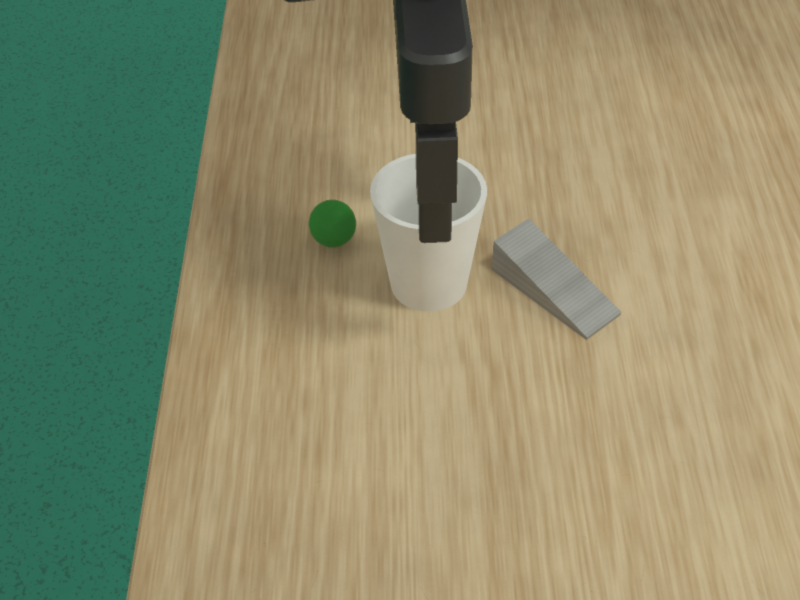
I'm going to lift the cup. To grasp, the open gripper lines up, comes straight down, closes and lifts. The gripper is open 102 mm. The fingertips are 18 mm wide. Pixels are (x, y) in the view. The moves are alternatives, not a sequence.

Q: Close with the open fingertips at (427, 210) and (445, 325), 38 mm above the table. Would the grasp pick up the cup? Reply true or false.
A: false

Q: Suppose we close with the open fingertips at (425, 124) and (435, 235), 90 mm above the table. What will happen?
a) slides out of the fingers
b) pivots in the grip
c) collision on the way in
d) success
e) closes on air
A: e

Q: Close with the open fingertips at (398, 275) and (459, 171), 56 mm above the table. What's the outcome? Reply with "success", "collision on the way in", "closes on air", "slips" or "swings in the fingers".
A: success

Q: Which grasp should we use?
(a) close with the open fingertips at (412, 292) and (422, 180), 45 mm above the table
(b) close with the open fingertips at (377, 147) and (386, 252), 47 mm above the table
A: (a)

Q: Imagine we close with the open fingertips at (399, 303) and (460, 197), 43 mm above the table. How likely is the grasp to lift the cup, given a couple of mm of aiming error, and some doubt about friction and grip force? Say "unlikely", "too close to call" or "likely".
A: likely

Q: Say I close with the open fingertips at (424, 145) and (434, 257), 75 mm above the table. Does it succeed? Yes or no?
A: Yes

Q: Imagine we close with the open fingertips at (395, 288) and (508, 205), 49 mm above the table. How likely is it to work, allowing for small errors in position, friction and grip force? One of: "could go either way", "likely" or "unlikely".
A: likely

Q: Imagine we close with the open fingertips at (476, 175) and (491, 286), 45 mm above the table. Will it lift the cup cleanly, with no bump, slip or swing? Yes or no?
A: No

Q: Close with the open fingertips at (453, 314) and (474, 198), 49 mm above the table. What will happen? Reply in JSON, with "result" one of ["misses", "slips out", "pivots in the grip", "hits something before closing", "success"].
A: {"result": "slips out"}

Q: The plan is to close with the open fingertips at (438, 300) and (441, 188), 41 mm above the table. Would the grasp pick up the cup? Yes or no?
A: Yes
